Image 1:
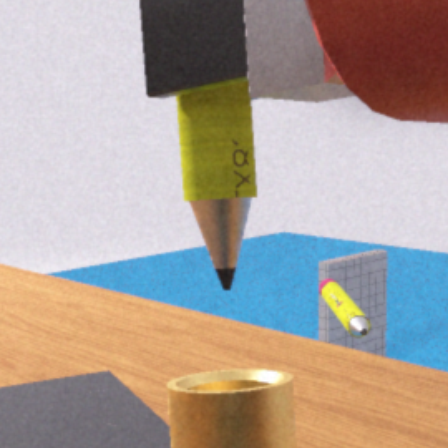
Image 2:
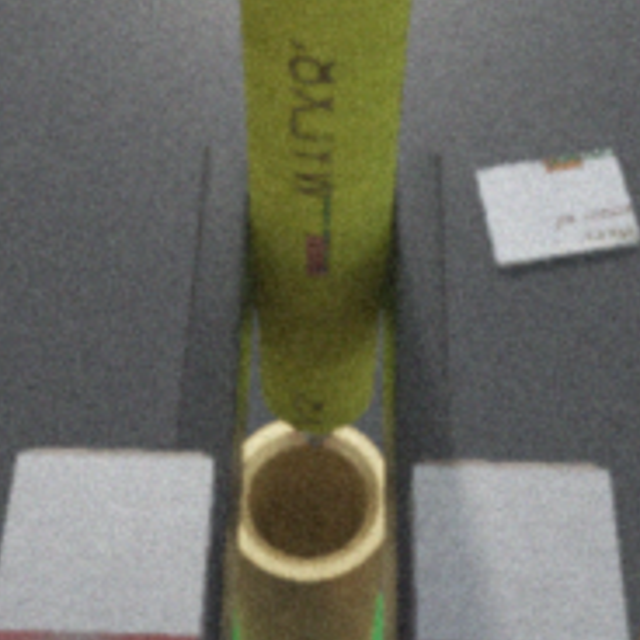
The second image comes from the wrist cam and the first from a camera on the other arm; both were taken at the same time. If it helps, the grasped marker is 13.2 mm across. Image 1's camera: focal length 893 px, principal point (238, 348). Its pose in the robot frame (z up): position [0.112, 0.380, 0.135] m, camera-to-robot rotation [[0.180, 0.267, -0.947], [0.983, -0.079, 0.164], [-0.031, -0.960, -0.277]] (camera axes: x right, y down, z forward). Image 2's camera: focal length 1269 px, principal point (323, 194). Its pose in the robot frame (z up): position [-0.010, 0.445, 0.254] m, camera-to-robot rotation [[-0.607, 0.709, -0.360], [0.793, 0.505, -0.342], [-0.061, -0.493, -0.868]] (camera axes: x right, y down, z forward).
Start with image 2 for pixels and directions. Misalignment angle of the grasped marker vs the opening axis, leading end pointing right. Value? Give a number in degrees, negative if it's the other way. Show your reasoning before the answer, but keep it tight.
Leading end at (315, 443)
50 mm back along its center line: (321, 212)
If it were straight, that would be at (322, 212)
The difference has a component of 1.3 px left
At about 10.63 px/mm, that's 1.3 / 10.63 = 0.1 mm
Its tail end leans asin(0.1 / 50) = 0° that way
So: 0

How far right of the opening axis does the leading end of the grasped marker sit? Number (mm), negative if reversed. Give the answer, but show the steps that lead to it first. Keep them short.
Leading end at (315, 443), opening at (307, 495)
Gap along the axis ≈ 16.5 mm
Pushed straight in, it lands at (314, 495)
Its miss has a component of 6.6 px right
Scale that way ≈ 7.34 px/mm
Offset = 6.6 / 7.34 = 0.9 mm
So: 0.9

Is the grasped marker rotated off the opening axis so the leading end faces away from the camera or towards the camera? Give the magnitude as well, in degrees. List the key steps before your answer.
Leading end at (315, 443)
50 mm back along its center line: (321, 212)
If it were straight, that would be at (322, 212)
The difference has a component of 0.4 px away from the camera
At about 8.66 px/mm, that's 0.4 / 8.66 = 0.0 mm
Its tail end leans asin(0.0 / 50) = 0° that way
So: 0°

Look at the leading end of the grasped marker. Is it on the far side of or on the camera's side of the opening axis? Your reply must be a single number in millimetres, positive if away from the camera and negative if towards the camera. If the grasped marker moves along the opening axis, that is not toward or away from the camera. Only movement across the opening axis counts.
0.0
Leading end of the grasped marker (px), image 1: (227, 290)
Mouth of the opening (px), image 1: (229, 380)
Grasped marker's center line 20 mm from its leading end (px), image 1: (219, 178)
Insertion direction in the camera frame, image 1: [0.06, 0.99, 0.14]
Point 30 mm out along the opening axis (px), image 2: (309, 393)
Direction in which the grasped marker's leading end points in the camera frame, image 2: [-0.01, 0.59, 0.81]
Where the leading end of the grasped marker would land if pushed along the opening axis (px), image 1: (232, 379)

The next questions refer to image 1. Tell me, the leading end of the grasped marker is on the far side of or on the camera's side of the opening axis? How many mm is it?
0.7 mm to the far side
